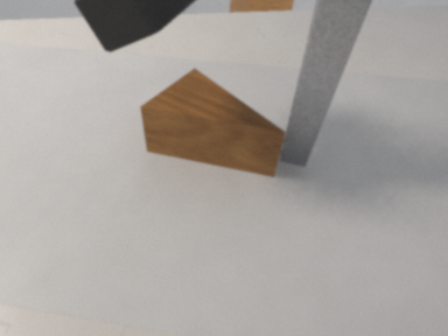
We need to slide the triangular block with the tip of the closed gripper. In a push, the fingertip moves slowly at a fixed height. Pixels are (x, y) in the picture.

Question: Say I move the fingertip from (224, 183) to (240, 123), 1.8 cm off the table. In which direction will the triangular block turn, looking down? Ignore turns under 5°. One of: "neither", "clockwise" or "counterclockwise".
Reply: counterclockwise

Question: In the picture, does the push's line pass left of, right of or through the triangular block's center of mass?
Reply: Right of it

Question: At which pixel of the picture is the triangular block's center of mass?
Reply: (203, 122)

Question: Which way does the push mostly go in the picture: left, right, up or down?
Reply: up
